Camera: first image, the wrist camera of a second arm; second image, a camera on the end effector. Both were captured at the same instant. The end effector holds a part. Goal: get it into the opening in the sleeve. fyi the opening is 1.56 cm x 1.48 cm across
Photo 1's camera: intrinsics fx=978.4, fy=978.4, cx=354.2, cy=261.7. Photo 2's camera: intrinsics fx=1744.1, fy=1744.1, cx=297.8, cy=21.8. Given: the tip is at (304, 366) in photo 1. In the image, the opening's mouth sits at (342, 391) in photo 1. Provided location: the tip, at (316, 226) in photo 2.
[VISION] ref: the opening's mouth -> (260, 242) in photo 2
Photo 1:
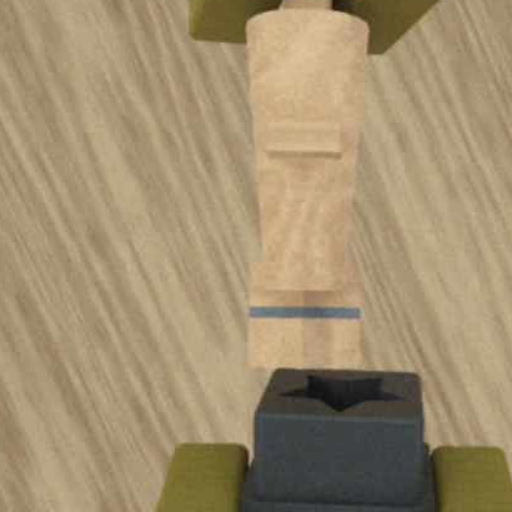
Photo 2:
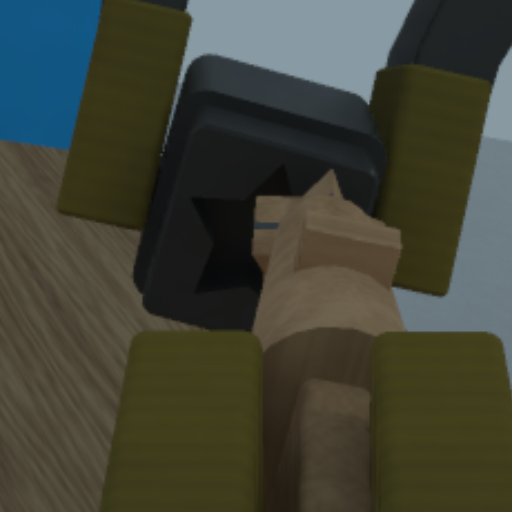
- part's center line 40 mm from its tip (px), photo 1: (309, 23)
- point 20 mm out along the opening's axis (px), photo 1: (347, 223)
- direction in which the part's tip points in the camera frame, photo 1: [-0.01, 1.00, -0.07]
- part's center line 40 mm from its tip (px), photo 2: (315, 486)
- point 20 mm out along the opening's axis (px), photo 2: (262, 306)
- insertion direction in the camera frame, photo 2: [-0.03, -0.14, 0.99]
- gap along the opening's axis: 4 mm
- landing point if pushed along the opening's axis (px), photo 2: (314, 216)
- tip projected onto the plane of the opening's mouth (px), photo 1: (303, 399)
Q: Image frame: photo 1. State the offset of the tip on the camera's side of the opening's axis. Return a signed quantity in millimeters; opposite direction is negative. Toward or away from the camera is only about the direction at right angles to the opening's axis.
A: +4
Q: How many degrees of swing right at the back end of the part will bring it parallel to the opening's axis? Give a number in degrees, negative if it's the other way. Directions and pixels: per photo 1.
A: +1
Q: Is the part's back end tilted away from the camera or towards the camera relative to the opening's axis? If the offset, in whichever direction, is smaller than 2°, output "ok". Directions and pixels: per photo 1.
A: away
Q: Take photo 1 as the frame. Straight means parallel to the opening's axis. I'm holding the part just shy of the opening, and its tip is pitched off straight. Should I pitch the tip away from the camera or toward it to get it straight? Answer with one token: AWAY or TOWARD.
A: AWAY
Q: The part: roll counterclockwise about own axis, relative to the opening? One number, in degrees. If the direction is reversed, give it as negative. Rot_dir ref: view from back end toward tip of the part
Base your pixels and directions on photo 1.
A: +3
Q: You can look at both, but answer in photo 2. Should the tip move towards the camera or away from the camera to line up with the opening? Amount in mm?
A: away, 2 mm
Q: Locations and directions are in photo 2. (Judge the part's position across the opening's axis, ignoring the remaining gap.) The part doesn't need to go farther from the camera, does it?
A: Yes, it does.
